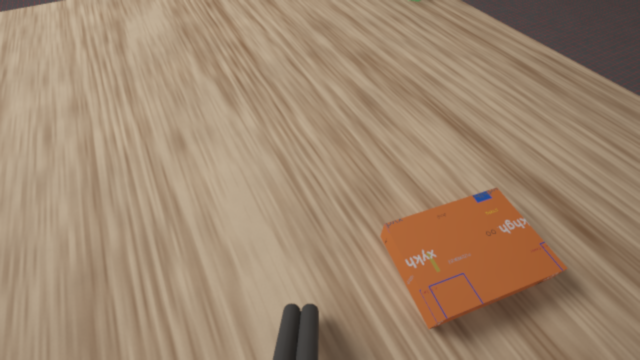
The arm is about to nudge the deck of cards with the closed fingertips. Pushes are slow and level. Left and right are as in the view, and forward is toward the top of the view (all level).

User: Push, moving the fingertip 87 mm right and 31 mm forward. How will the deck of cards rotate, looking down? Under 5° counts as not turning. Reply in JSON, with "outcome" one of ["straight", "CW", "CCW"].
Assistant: {"outcome": "straight"}
